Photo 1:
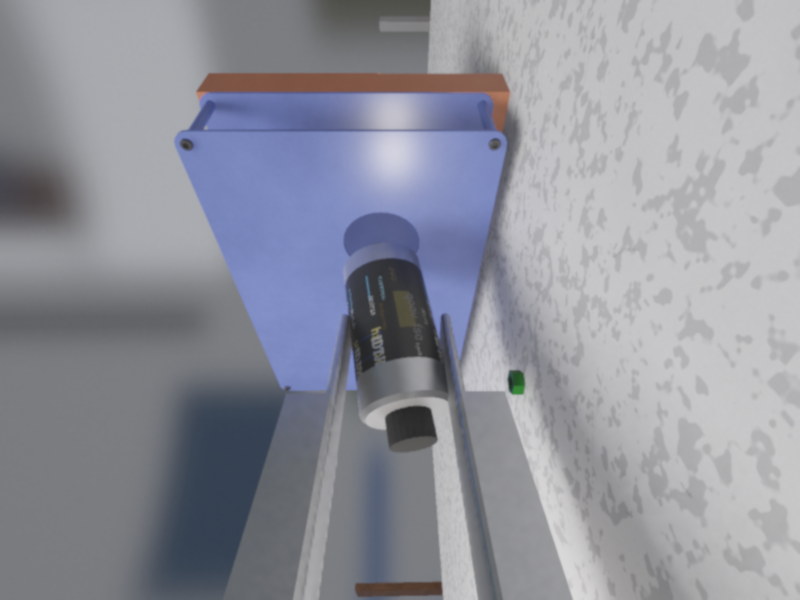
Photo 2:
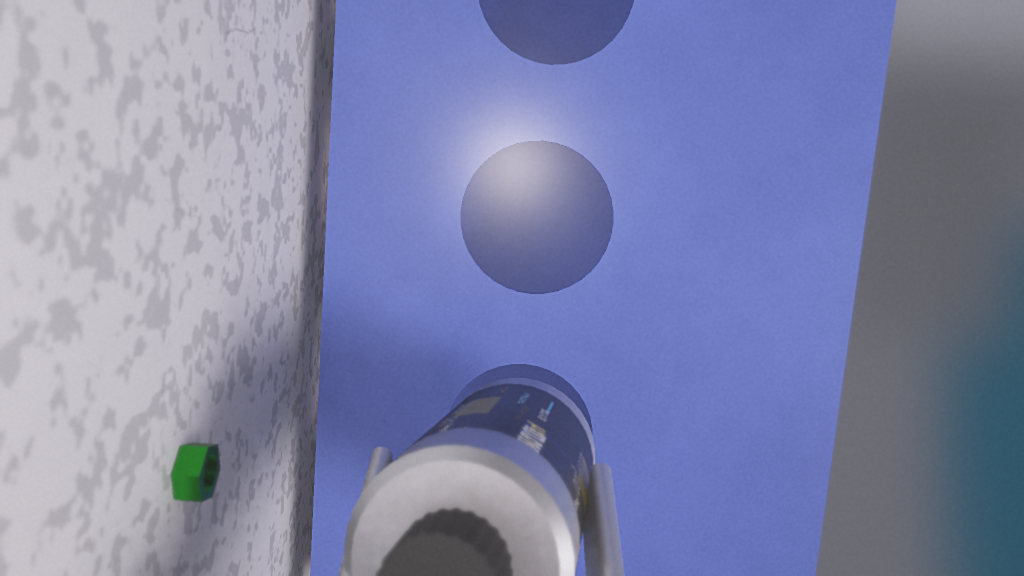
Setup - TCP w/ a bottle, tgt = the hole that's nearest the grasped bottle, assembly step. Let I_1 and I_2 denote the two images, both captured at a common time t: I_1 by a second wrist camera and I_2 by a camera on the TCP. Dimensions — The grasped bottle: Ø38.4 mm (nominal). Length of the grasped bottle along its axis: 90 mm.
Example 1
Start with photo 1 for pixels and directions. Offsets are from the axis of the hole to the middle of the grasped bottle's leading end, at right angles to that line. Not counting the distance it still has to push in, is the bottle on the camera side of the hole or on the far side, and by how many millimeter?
On the far side, 1 mm.
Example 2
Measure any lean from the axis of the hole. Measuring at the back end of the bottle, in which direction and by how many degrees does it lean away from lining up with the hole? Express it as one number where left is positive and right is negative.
-9°
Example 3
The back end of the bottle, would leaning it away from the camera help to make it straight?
No
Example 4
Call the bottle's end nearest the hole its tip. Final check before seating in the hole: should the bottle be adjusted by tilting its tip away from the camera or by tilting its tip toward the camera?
It should be adjusted by tilting its tip 5° away from the camera.
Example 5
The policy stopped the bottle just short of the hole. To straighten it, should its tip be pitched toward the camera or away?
Its tip should be pitched away from the camera.
